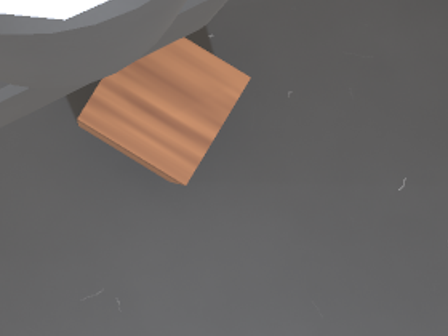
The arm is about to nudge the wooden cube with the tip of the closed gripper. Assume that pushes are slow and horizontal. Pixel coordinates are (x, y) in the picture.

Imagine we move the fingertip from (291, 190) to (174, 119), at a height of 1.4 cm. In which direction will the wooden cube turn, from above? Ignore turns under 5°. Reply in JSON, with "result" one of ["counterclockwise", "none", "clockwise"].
{"result": "none"}
